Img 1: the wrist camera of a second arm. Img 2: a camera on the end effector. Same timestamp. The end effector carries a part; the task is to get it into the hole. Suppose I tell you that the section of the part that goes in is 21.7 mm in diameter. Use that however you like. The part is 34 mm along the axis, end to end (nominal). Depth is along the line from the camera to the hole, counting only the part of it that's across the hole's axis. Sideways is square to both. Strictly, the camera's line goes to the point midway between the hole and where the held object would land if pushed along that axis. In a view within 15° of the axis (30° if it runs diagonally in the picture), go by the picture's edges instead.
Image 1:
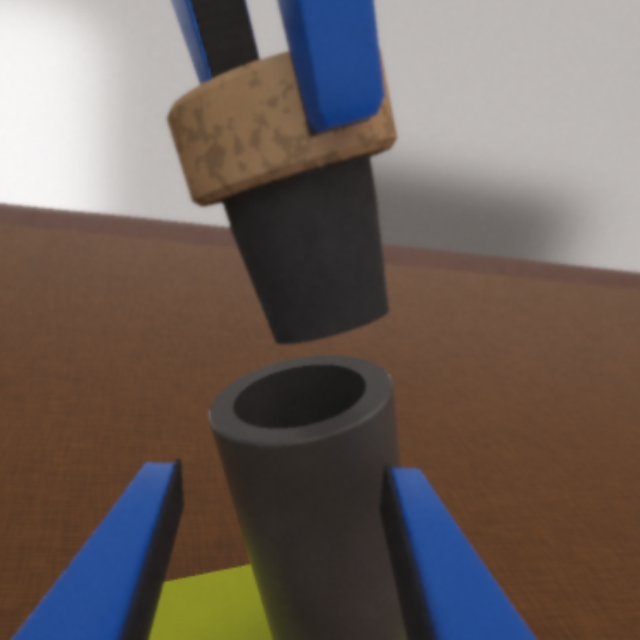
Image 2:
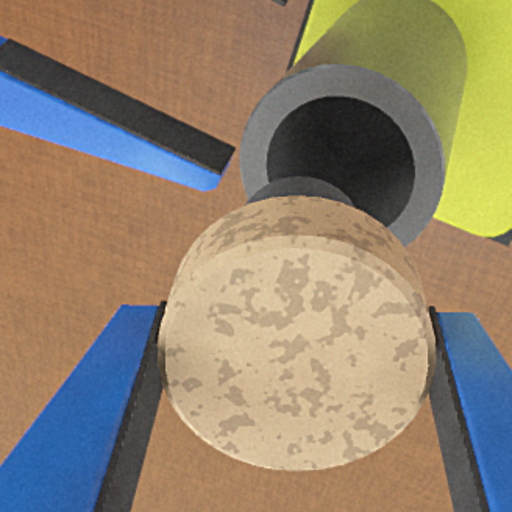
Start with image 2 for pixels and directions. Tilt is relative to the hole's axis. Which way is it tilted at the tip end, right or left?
left
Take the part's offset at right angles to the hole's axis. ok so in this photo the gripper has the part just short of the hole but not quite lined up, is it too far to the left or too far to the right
too far to the left
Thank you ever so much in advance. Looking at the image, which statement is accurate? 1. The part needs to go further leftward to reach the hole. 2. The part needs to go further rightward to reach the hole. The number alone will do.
2
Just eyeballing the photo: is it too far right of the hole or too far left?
It's too far left.
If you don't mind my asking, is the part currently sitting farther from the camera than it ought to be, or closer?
farther
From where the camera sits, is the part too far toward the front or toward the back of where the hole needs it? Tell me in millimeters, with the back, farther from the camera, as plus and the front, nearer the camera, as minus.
+7 mm
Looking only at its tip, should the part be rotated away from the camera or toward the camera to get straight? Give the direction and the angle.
Toward the camera, 6°
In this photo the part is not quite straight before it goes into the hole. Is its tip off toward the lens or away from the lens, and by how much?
Away from the lens, 6°
